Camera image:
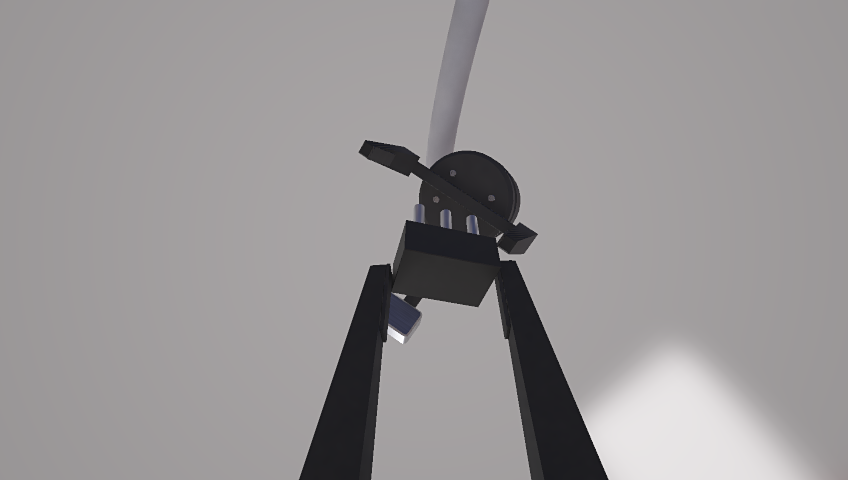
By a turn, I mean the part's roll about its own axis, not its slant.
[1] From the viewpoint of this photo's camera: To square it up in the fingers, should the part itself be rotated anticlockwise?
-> Yes

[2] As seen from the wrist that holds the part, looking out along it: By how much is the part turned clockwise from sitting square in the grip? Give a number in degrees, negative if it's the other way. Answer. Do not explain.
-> +18

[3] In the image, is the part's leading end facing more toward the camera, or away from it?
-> Away

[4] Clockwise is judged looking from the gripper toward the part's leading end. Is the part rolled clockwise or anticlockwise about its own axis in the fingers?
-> Clockwise

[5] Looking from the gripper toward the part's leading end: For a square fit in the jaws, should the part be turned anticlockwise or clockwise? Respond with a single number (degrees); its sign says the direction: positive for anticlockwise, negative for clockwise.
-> +18
